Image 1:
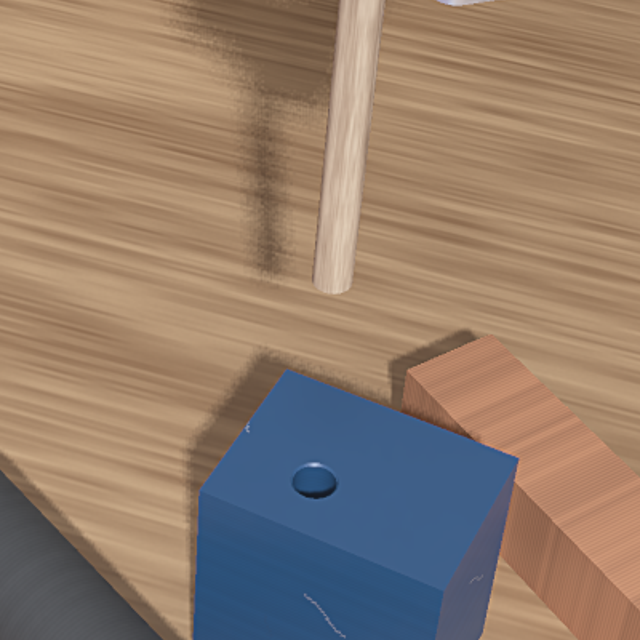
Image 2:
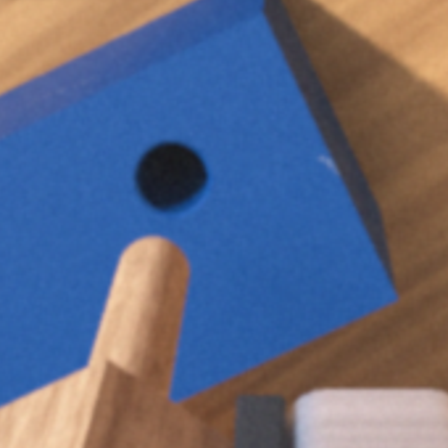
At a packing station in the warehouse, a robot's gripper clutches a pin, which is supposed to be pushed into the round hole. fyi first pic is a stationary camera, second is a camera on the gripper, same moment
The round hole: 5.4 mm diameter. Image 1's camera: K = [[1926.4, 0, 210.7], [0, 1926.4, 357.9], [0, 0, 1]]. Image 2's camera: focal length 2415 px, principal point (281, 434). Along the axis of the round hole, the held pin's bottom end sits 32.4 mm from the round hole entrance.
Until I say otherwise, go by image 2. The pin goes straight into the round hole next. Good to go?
Yes. It's lined up and straight, so guide it straight in.
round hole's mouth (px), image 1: (314, 480)
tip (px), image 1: (332, 280)
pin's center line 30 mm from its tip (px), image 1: (356, 53)
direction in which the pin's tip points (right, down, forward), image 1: [-0.04, 0.72, 0.69]
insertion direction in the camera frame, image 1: [-0.03, 0.72, 0.69]
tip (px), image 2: (154, 272)
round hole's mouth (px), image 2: (172, 179)
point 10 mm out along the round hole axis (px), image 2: (166, 205)
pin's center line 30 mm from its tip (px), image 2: (122, 406)
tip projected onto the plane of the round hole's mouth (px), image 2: (175, 176)
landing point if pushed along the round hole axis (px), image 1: (312, 480)
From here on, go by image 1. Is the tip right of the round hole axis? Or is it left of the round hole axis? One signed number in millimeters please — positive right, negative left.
-0.3
